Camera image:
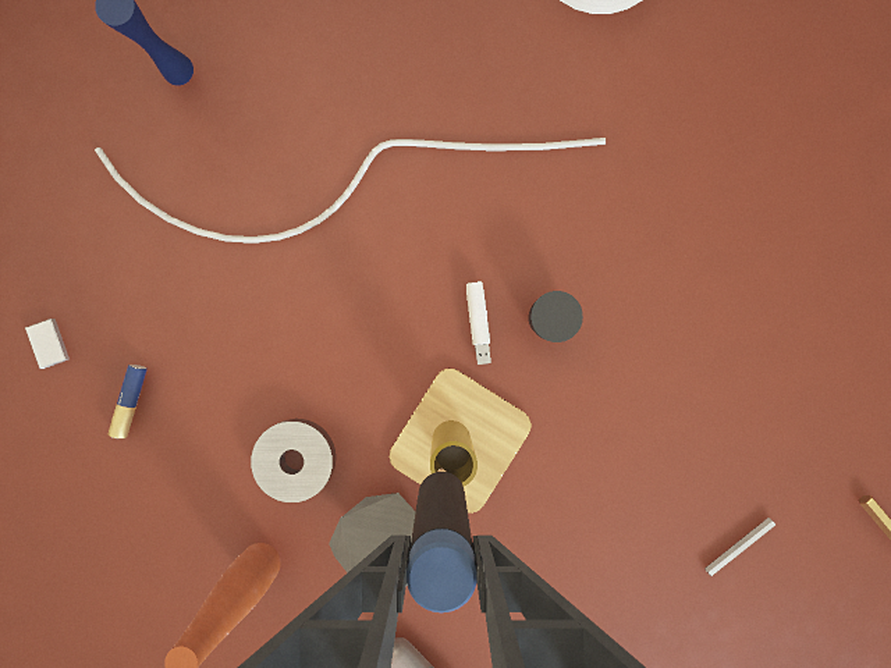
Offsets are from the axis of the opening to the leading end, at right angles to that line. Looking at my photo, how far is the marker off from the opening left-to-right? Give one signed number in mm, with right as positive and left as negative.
-5.9 mm

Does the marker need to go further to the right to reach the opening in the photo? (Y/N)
Y
